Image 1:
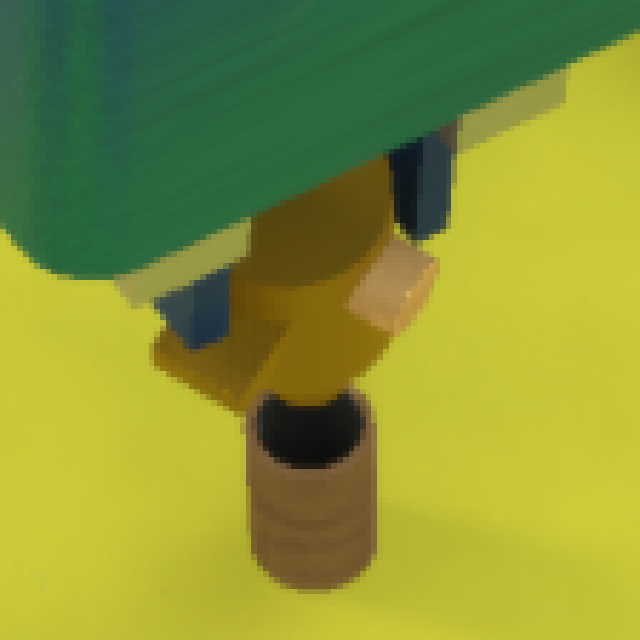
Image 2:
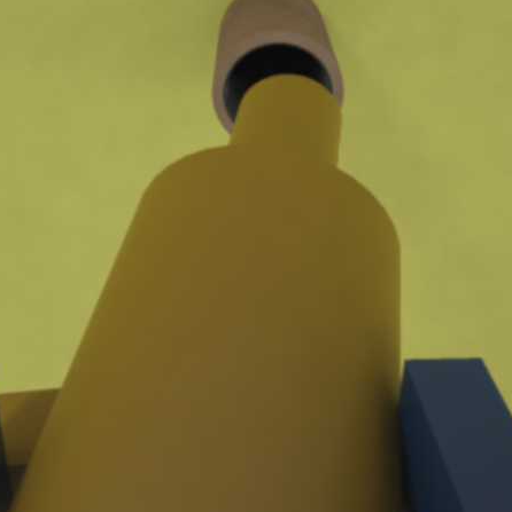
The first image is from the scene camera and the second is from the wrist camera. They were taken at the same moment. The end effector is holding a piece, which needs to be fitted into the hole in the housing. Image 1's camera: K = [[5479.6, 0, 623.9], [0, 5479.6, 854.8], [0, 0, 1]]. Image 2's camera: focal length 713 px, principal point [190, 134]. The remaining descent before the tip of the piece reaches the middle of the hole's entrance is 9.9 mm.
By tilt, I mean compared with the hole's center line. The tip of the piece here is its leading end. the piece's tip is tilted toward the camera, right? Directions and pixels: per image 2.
yes
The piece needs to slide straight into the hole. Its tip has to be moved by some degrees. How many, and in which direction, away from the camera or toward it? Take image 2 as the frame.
11 degrees, away from the camera.
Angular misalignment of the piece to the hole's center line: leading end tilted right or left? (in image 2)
Right
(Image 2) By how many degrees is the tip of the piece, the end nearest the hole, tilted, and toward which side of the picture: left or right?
11° to the right
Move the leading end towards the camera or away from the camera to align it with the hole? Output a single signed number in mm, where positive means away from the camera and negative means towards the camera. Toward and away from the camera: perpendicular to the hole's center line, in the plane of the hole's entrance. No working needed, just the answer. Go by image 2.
1.3
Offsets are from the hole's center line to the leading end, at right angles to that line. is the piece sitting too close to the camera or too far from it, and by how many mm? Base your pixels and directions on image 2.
too close to the camera, 1.3 mm
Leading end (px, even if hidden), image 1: [308, 364]
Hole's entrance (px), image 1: [309, 424]
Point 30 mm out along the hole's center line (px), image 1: [303, 276]
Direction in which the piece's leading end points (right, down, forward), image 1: [-0.02, 0.27, 0.96]
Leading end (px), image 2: [290, 116]
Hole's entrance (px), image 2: [277, 94]
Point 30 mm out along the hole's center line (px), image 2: [290, 226]
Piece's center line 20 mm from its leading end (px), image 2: [263, 247]
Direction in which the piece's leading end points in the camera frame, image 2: [0.23, -0.60, 0.77]
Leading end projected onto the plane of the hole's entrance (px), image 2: [286, 83]
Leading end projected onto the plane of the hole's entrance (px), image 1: [309, 412]
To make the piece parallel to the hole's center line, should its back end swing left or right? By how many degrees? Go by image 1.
1° right
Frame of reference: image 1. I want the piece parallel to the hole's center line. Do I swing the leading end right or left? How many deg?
1° left
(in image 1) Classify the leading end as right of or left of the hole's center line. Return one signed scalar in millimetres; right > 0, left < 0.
0.1
